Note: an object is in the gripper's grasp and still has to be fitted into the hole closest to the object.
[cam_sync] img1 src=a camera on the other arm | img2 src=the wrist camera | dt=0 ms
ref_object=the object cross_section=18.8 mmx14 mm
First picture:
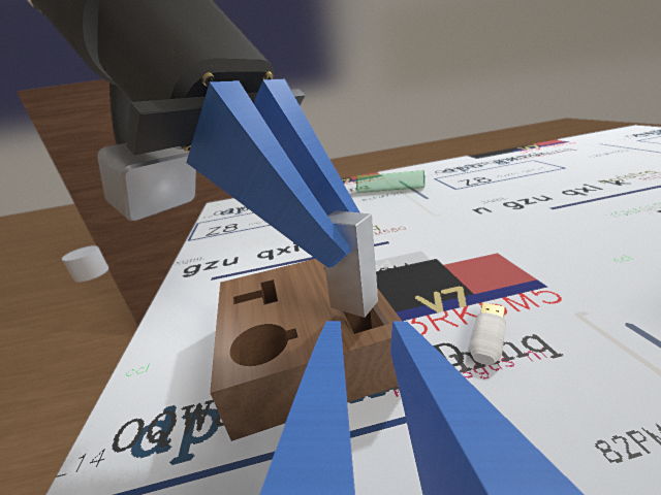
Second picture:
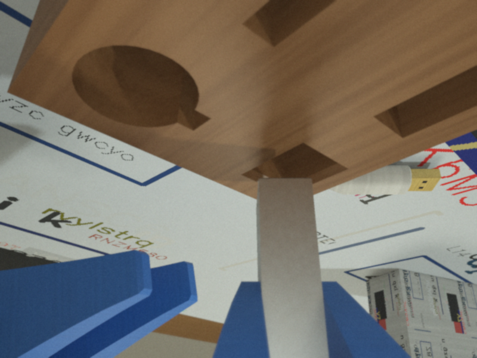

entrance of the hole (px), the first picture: (361, 314)
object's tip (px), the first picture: (354, 305)
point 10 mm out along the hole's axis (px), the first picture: (360, 298)
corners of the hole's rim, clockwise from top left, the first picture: (341, 306), (369, 299), (384, 322), (353, 331)
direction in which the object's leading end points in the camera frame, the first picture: [0.12, 0.90, 0.41]
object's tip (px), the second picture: (282, 193)
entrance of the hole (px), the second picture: (293, 171)
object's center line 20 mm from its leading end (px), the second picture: (285, 261)
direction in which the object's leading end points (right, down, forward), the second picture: [0.00, -0.88, 0.48]
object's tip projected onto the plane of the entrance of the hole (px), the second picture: (281, 169)
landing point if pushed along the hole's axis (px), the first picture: (356, 317)
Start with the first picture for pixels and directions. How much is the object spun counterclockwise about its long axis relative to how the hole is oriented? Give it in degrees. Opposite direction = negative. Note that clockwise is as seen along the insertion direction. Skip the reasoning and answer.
42
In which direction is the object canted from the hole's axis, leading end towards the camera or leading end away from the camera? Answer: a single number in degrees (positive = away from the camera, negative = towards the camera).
-2
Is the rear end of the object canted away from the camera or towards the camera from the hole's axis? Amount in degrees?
2 degrees away
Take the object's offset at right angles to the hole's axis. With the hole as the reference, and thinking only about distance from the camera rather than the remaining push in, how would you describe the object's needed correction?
Further from the camera
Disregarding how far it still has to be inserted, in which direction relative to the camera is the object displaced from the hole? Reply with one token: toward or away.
toward
